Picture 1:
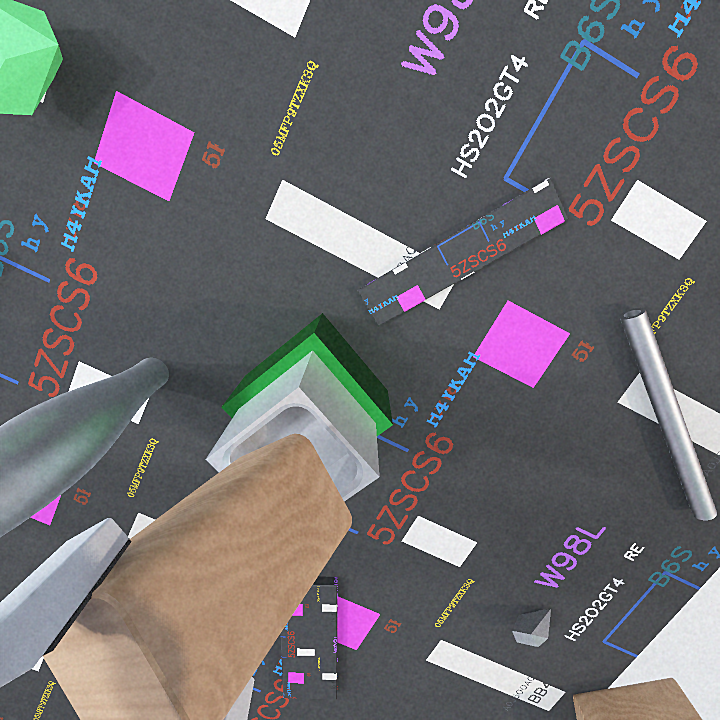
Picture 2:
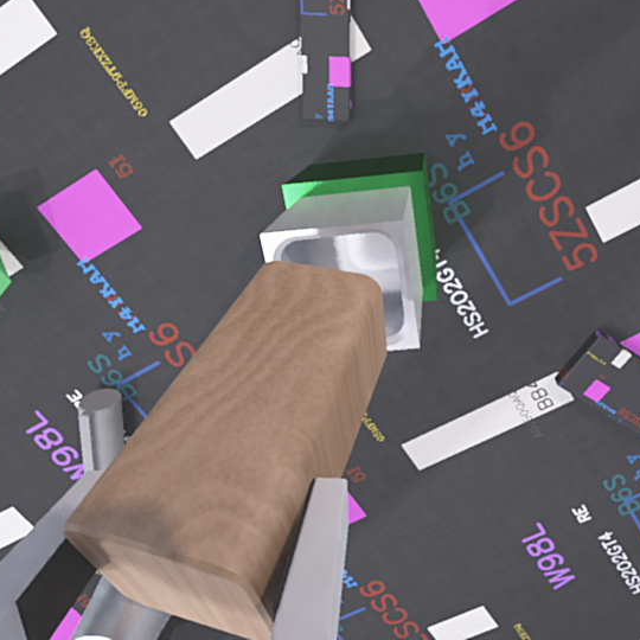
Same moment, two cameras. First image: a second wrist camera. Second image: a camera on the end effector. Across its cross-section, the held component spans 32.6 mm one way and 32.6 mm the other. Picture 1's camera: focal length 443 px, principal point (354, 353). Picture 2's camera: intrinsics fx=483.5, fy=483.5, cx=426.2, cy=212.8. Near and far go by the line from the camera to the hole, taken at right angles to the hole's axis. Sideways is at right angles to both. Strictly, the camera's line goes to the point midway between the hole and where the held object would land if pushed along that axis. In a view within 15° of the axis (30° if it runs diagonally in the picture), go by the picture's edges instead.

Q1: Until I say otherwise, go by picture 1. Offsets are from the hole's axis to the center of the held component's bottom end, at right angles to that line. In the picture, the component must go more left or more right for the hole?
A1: More left
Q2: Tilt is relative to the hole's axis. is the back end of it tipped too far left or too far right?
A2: left
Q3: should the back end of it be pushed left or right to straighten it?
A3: right
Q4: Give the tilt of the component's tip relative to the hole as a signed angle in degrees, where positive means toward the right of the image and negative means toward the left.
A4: +21.2°
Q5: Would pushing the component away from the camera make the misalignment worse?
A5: No
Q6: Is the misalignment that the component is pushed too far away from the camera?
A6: No
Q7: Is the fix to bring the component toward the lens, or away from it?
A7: Away from the lens, 2.8 mm.
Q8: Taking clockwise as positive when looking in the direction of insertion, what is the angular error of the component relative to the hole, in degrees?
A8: 7.7°
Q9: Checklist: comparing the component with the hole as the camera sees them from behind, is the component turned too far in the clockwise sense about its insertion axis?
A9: Yes
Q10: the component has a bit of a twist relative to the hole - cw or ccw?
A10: cw
